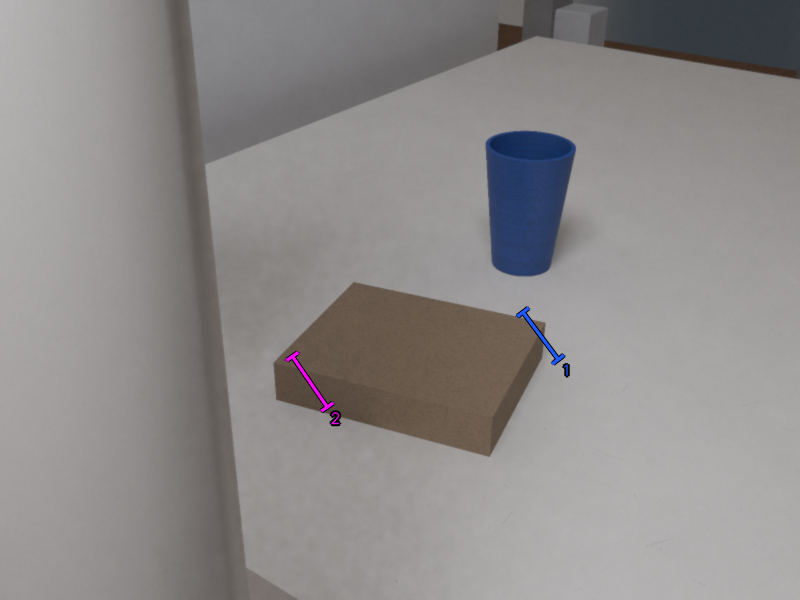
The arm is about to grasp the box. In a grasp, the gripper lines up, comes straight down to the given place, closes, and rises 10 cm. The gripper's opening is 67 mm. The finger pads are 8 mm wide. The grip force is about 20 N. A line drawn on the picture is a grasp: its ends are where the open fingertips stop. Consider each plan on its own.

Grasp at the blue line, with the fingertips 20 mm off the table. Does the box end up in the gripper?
No

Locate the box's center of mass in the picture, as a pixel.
[414, 360]

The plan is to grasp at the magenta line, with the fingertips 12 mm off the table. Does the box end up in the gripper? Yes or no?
No
